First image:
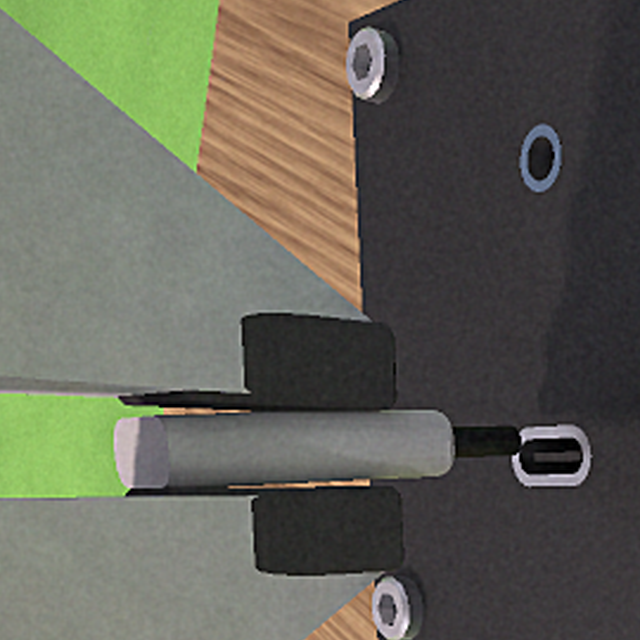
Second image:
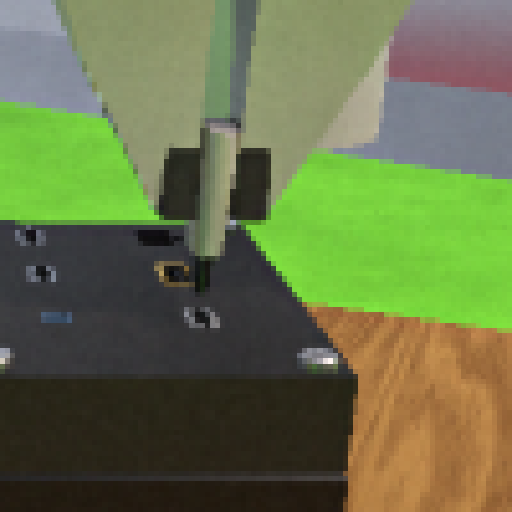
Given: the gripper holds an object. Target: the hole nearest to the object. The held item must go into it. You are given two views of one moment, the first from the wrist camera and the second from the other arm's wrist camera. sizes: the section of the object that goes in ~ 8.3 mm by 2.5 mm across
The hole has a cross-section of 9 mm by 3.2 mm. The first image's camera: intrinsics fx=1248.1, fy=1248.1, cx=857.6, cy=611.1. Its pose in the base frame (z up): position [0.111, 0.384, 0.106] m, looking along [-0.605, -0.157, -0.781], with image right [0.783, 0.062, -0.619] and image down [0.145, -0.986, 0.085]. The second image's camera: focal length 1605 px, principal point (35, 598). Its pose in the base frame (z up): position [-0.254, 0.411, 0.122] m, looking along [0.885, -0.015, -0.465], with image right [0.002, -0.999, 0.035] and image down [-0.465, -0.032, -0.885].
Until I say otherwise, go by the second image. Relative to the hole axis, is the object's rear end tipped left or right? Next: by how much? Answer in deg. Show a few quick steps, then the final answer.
Leading end at (197, 286)
20 mm back along its center line: (214, 173)
If it were straight, that would be at (207, 171)
The difference has a component of 7.0 px right
At about 5.94 px/mm, that's 7.0 / 5.94 = 1.2 mm
Its rear end leans asin(1.2 / 20) = 3° that way, so its leading end points left
So: Right, 3 deg
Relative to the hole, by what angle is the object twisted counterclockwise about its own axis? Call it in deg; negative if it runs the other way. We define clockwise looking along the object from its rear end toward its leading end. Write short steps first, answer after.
Across its leading end, its midline runs from (190, 286) to (204, 287)
Matched to the hole, that would run from (190, 286) to (204, 287)
So it's rolled about 0°
So: 0
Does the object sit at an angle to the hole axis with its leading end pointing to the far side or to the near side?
Far side
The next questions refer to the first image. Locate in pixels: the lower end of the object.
(496, 441)
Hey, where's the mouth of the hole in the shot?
(550, 456)
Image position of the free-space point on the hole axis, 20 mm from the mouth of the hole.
(340, 453)
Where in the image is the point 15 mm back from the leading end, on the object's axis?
(324, 447)
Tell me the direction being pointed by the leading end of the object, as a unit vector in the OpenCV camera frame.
[0.67, -0.13, 0.73]
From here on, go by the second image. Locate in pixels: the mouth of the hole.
(201, 318)
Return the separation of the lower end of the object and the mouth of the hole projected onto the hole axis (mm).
5.8 mm
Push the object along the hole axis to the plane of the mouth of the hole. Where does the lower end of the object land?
(194, 318)
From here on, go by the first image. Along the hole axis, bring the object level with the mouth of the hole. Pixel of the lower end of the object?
(550, 442)
